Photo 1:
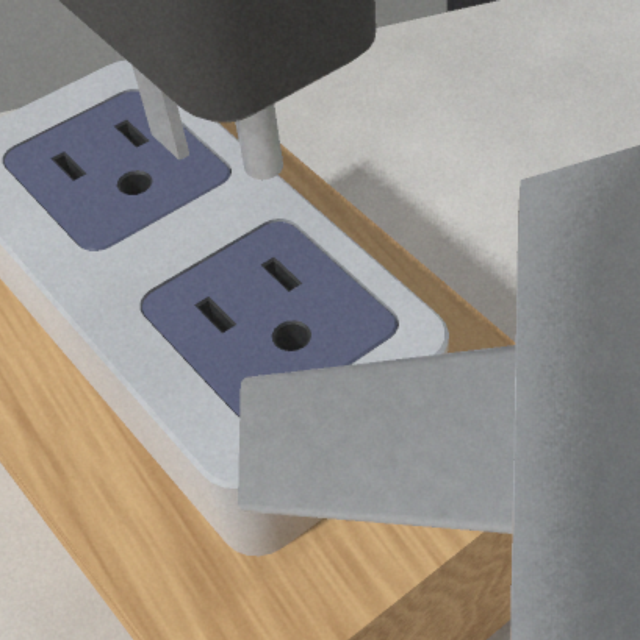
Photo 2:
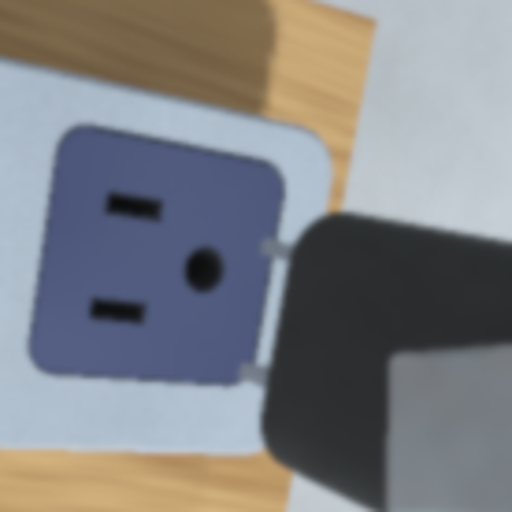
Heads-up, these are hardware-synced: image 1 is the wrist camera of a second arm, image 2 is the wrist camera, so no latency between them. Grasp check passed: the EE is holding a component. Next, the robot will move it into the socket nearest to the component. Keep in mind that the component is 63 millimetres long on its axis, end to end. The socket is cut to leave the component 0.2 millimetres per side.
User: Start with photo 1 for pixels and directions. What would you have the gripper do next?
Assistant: It's lined up and straight, so guide it straight in.
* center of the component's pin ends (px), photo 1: [236, 145]
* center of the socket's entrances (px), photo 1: [268, 313]
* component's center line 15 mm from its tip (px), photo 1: [215, 37]
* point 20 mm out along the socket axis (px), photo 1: [250, 217]
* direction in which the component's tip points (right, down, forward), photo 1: [0.02, 0.53, 0.85]
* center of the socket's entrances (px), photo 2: [163, 264]
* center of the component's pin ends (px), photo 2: [315, 315]
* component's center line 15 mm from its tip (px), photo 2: [403, 345]
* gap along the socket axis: 32.5 mm
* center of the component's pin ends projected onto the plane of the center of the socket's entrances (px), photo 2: [163, 265]
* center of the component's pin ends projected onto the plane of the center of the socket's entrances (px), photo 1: [268, 313]
